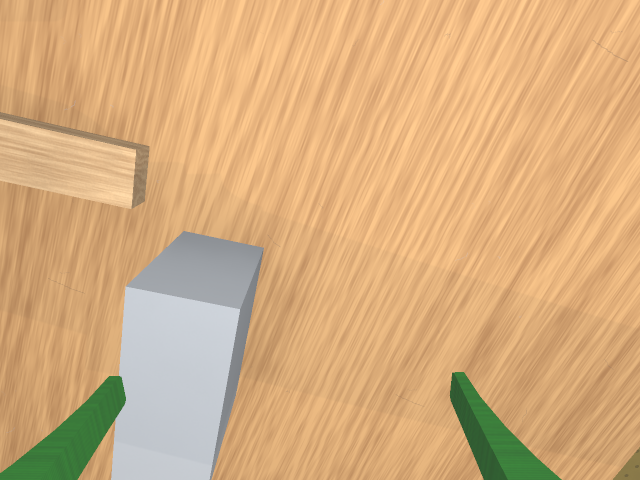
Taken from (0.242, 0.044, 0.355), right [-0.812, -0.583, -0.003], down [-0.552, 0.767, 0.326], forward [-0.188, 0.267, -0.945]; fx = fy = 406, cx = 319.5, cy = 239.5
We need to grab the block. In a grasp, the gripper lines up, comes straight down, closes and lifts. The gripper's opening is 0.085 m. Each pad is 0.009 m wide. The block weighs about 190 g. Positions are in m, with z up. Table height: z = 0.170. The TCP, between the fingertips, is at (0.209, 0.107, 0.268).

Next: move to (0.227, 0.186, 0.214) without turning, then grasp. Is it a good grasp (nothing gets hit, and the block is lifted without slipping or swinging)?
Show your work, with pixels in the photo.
Open fingertips: (59, 407) and (257, 405)
Their height above the table: 0.044 m
Way in: clear.
The fingers overlap it by 0.017 m from their tips.
Width at the pads: 0.043 m
Once gripped, the pads press on it about 20° from head-on.
Weight: about 190 g
Center of mass: (194, 354), 0.017 m horizontally from the middle of where it's gripped
The pads can hold that.
Answer: Yes.
